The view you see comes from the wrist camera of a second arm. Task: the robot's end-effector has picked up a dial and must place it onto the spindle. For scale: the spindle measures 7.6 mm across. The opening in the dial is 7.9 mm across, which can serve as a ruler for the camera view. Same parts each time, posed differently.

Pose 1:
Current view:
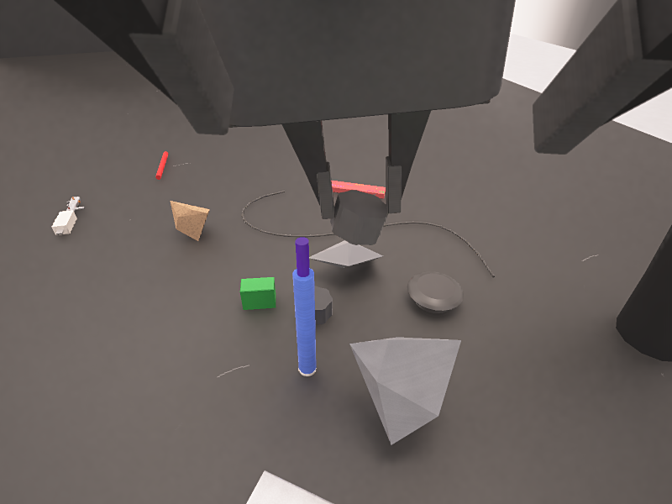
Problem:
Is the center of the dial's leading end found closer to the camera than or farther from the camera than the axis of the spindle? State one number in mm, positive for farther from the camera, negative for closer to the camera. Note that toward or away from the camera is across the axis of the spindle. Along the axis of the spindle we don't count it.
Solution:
3.0
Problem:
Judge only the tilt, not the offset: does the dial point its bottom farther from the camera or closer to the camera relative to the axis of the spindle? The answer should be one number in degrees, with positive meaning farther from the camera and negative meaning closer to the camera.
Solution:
-2
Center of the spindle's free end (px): (302, 241)
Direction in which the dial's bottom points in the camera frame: [-0.25, 0.78, 0.57]

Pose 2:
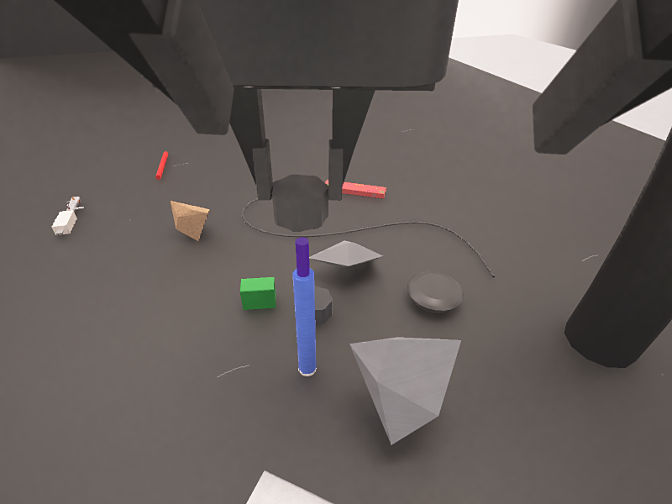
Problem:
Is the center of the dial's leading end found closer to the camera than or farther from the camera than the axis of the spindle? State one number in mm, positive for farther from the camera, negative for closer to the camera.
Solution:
0.0
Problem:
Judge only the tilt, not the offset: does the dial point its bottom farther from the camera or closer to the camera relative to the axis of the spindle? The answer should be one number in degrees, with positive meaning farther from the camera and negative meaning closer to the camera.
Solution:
0
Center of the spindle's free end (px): (302, 241)
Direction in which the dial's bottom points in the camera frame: [-0.02, 0.79, 0.62]
